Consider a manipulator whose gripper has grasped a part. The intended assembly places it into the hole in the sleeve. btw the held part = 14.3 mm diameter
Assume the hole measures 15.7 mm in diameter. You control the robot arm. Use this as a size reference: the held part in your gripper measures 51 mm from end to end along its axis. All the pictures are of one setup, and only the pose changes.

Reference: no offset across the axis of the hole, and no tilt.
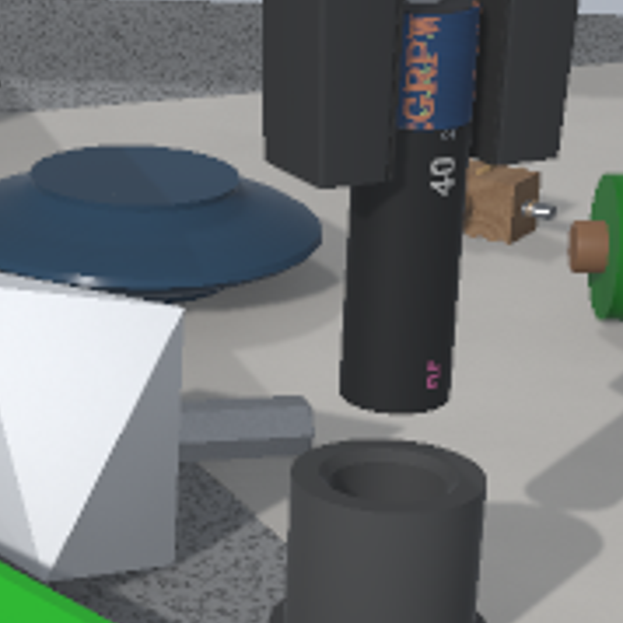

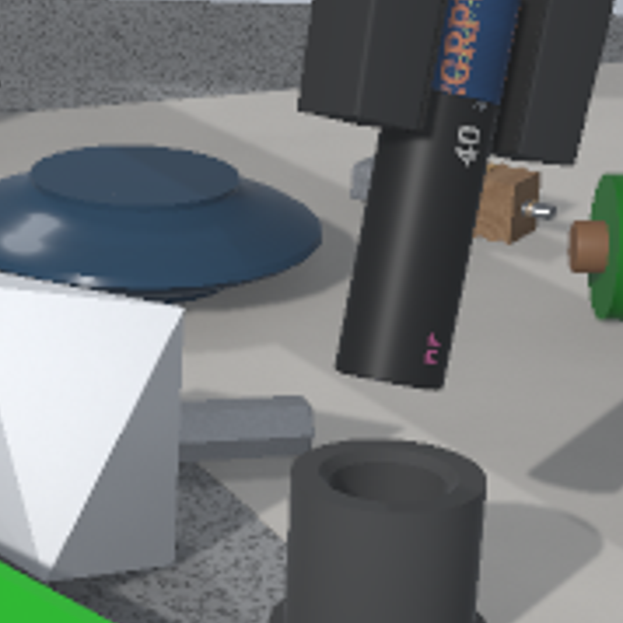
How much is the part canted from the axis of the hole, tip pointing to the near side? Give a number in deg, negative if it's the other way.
+18
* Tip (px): [387, 381]
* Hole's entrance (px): [388, 474]
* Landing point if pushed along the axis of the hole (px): [382, 468]

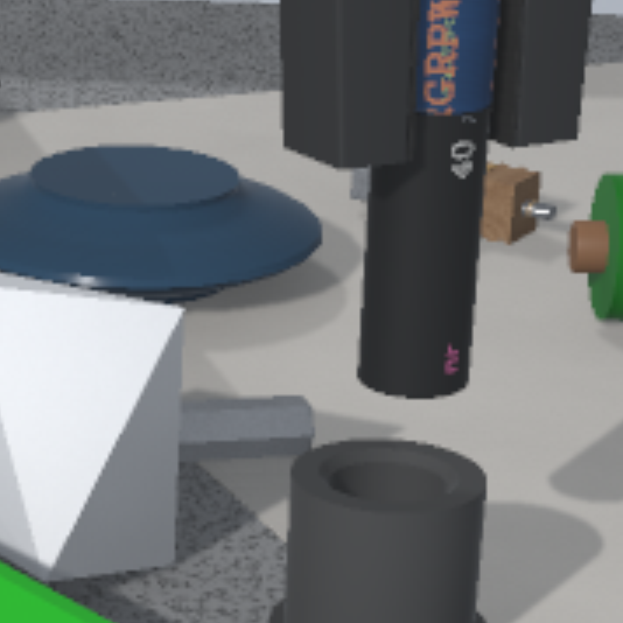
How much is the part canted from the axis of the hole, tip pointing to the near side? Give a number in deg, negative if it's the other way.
0
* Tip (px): [412, 381]
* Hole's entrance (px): [388, 474]
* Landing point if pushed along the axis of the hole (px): [406, 472]

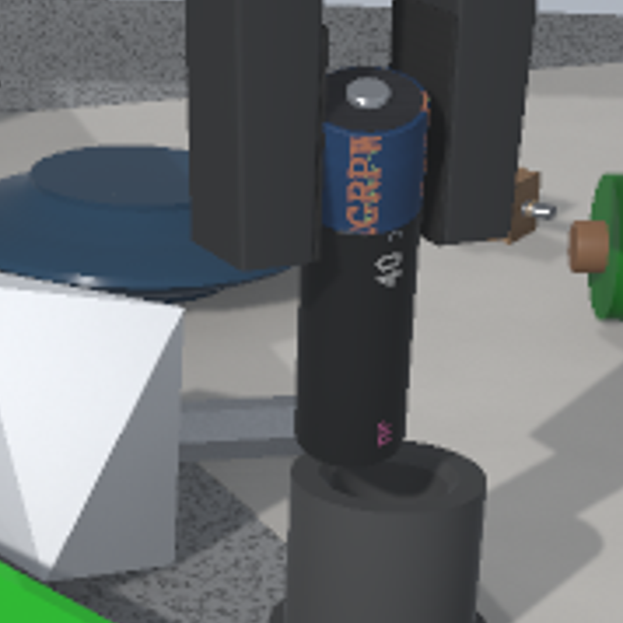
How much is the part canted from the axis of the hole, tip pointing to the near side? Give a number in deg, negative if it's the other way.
-19
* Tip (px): [349, 433]
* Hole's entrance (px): [388, 474]
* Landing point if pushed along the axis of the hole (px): [346, 478]

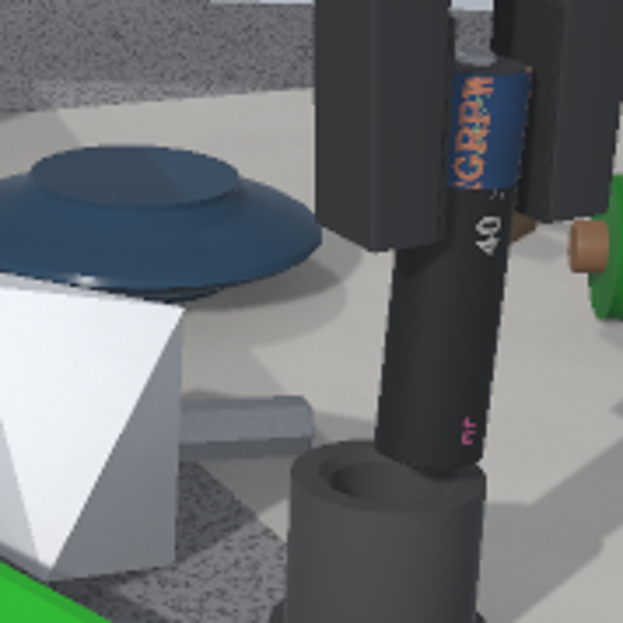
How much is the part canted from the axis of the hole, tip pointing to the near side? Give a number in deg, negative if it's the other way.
+3
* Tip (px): [428, 452]
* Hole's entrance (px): [388, 474]
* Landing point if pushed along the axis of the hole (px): [426, 474]

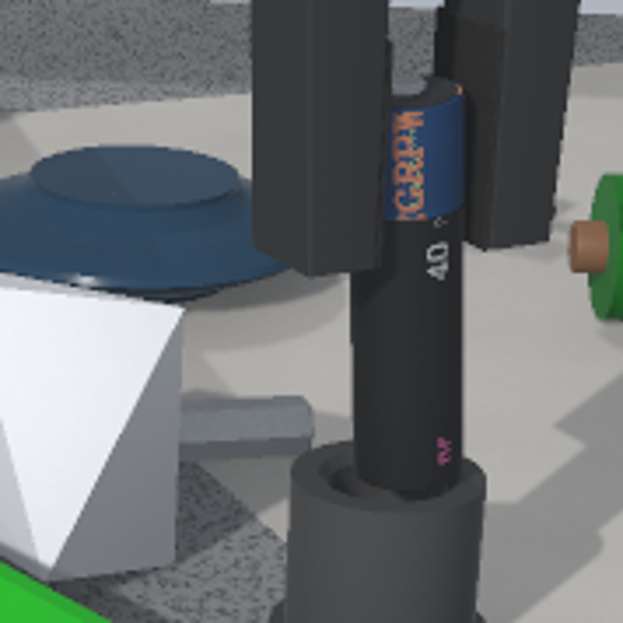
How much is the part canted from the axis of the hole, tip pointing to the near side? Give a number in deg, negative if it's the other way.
-3
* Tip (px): [408, 469]
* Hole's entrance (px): [388, 474]
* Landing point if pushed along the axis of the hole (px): [408, 475]

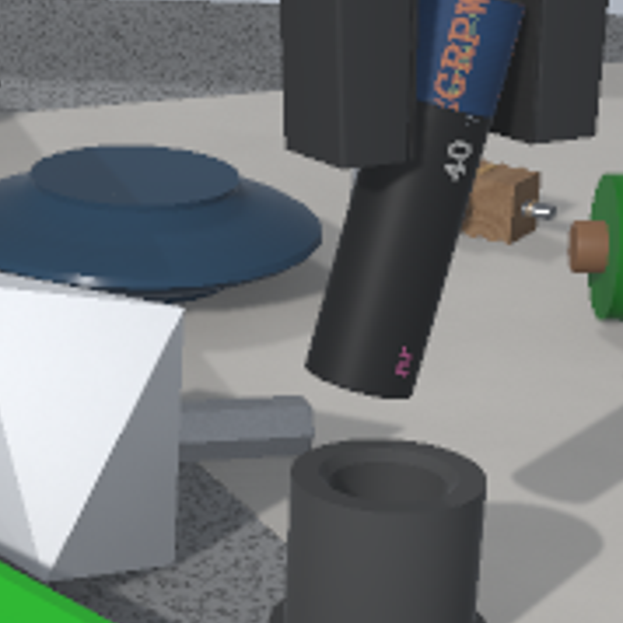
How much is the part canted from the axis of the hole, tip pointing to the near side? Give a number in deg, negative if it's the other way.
+10
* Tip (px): [357, 383]
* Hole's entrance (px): [388, 474]
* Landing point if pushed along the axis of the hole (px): [351, 477]

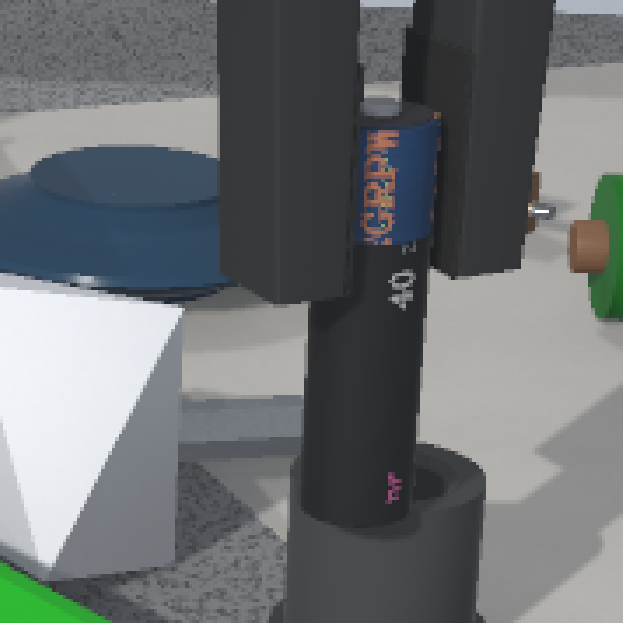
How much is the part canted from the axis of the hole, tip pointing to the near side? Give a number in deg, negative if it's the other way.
0
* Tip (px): [355, 507]
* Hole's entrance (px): [388, 474]
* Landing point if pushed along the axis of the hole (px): [355, 511]
